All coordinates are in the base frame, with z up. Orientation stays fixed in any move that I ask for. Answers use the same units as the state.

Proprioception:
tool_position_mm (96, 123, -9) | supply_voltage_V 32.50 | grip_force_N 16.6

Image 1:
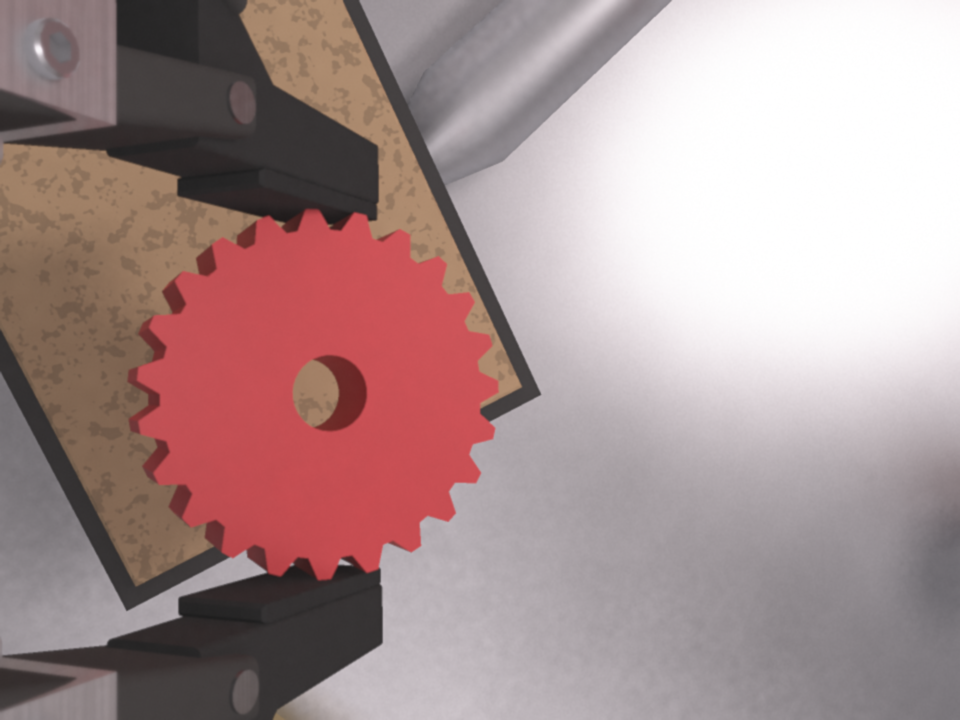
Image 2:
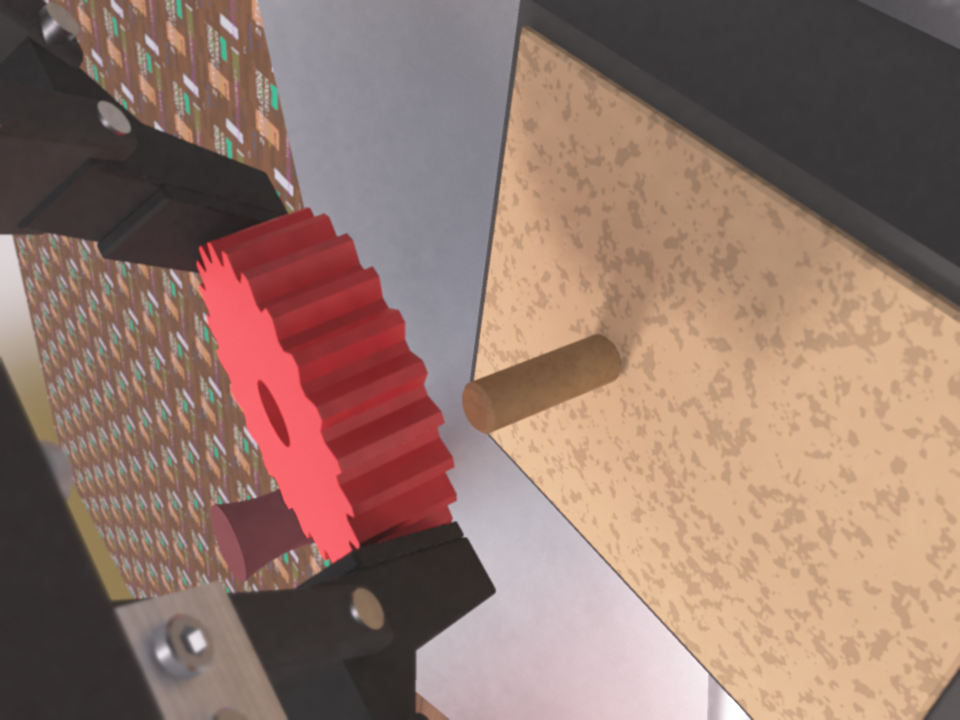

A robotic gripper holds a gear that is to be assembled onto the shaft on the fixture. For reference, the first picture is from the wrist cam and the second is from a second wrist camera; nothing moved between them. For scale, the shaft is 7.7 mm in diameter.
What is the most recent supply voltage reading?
32.50 V
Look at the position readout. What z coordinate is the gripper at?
-9
